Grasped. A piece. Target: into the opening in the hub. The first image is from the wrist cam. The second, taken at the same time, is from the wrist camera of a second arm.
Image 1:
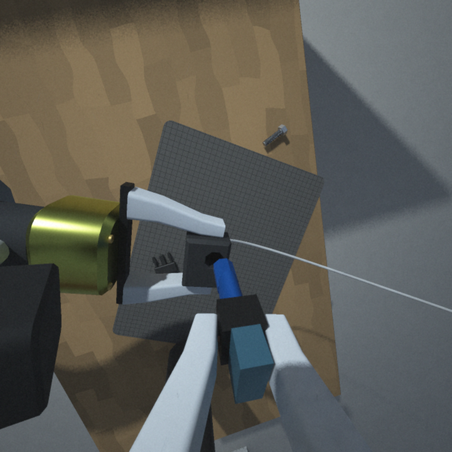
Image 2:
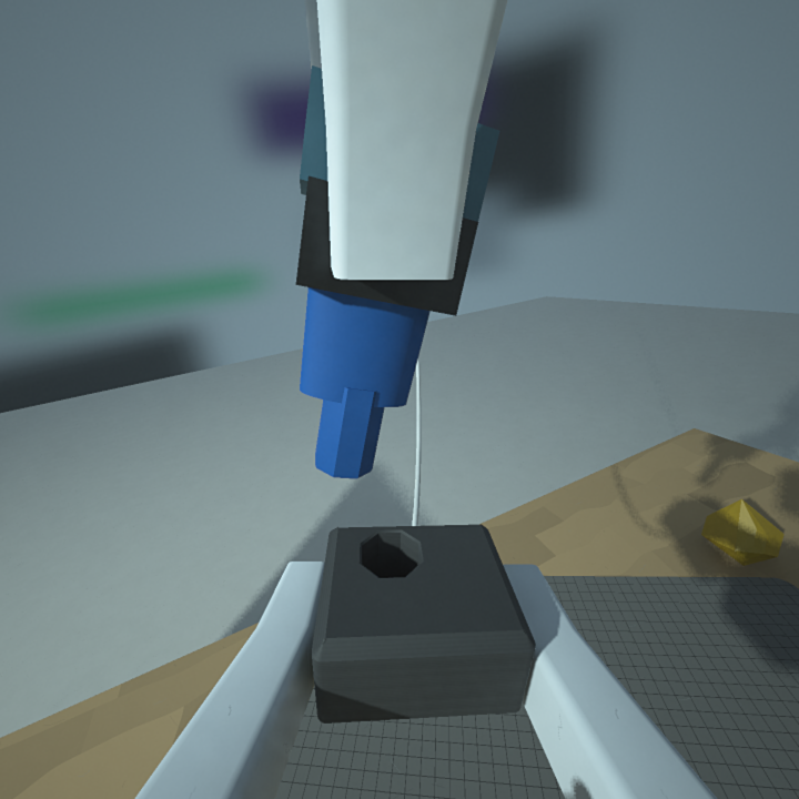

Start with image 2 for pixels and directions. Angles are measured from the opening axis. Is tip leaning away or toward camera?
toward

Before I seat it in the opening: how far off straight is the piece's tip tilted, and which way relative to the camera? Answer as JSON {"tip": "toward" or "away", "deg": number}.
{"tip": "toward", "deg": 5}

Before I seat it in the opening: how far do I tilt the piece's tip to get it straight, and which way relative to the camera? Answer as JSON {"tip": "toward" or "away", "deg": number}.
{"tip": "away", "deg": 5}

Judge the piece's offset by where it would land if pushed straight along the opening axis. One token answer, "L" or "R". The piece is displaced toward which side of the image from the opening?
L

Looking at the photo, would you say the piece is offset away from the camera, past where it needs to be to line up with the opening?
Yes

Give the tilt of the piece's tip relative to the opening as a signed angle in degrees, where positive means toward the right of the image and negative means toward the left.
-10°

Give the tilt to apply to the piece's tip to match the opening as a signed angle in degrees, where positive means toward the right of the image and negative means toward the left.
+10°
